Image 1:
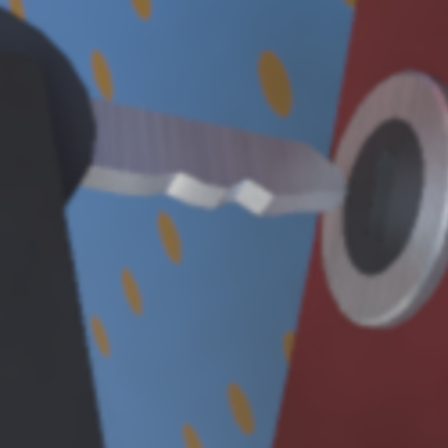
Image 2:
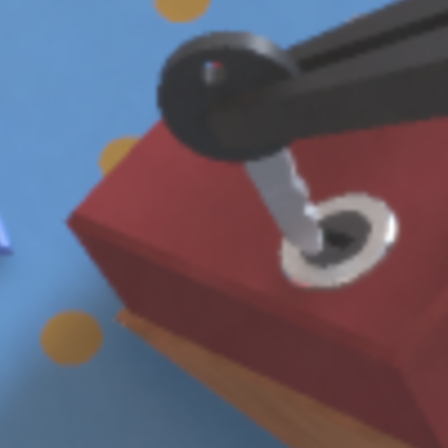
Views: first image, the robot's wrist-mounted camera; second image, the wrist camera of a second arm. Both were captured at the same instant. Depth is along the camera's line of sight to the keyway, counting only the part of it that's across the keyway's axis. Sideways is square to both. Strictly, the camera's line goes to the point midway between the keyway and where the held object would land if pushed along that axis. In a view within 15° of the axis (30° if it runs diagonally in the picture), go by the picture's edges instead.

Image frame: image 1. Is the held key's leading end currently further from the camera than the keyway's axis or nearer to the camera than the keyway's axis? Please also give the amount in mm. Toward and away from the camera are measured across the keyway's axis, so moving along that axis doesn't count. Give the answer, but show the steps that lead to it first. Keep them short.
Image 1: tip at [337, 192], keyway at [382, 196]
Image 2: tip at [316, 247], keyway at [335, 238]
Let g be the gap along the axis, d the offset away from image 1's camera, and s the offset downward in image 1
s ≈ 0.3 mm
In image 1 it looks 3.7 mm out along the axis: 0.88 g + 0.48 d = 3.7
In image 2 it looks -3.4 mm across the axis (right is positive): -0.9 d + 0.44 s = -3.4
Solving: g = 2.1 mm, d = 3.9 mm
Answer: 3.9 mm further
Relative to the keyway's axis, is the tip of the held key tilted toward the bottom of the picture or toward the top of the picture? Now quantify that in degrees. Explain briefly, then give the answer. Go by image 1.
Tip at [337, 192]
20 mm back along its center line: [113, 147]
If it were straight, that would be at [113, 147]
The difference has a component of 0.0 px toward the top of the picture
At about 12.89 px/mm, that's 0.0 / 12.89 = 0.0 mm
Its rear end leans asin(0.0 / 20) = 0° that way
Answer: 0°
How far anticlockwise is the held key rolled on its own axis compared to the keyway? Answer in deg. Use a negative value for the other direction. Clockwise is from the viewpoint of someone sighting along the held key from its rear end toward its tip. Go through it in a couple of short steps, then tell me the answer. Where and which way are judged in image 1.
Across its tip, its midline runs from [335, 182] to [339, 202]
Matched to the keyway, that would run from [339, 179] to [335, 204]
So it's rolled about 40° anticlockwise
Answer: 40
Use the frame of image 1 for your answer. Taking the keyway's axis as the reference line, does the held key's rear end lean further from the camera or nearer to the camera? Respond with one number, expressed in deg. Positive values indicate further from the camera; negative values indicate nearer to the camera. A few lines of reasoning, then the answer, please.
Tip at [337, 192]
20 mm back along its center line: [113, 147]
If it were straight, that would be at [113, 147]
The difference has a component of 0.0 px nearer to the camera
At about 4.16 px/mm, that's 0.0 / 4.16 = 0.0 mm
Its rear end leans asin(0.0 / 20) = 0° that way
Answer: 0
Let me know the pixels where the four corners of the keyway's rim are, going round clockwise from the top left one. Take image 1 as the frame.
[381, 152], [398, 153], [382, 242], [365, 239]
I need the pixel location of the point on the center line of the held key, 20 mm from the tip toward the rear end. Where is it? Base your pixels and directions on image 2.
[268, 161]
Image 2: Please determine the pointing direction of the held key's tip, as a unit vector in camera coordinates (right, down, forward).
[0.34, 0.56, 0.75]
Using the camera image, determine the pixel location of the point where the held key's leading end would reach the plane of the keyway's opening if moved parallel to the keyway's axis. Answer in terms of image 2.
[321, 255]
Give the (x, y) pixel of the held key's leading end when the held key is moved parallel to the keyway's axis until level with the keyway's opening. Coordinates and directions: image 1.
[359, 196]
